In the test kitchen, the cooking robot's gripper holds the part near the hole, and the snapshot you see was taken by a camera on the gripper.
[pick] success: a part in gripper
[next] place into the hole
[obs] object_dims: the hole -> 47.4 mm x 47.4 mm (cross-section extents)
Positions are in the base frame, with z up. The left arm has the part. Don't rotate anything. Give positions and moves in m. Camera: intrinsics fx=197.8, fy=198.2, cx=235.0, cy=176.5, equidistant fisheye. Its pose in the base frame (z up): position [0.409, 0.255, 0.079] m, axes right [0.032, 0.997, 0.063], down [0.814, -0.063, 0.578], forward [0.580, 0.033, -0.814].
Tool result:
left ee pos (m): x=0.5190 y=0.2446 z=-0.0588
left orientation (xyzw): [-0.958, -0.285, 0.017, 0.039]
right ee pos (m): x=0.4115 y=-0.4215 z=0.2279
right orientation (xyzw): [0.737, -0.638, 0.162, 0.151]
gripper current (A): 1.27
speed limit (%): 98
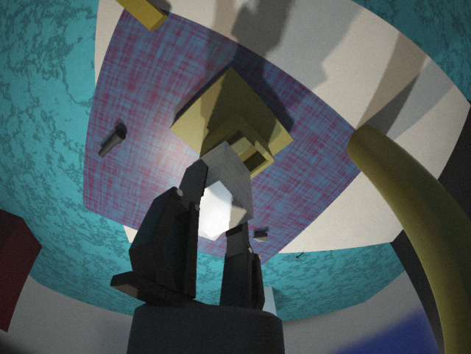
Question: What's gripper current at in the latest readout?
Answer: 1.27 A

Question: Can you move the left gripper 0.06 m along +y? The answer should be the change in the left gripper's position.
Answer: x=0.0000 y=0.0600 z=0.0000
